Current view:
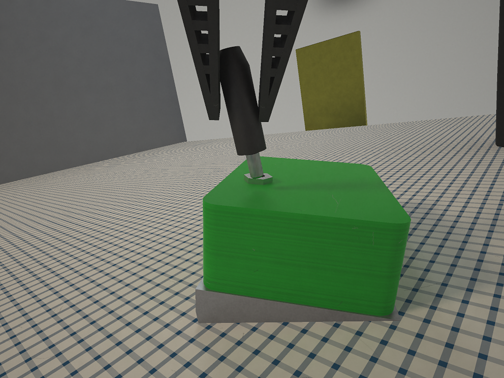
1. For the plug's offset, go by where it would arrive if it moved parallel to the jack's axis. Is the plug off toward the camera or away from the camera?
toward the camera
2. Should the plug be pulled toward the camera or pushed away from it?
pushed
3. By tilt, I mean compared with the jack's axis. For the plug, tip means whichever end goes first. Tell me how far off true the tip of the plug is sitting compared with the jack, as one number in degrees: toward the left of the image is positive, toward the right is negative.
-14°
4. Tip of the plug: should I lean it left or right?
Left.
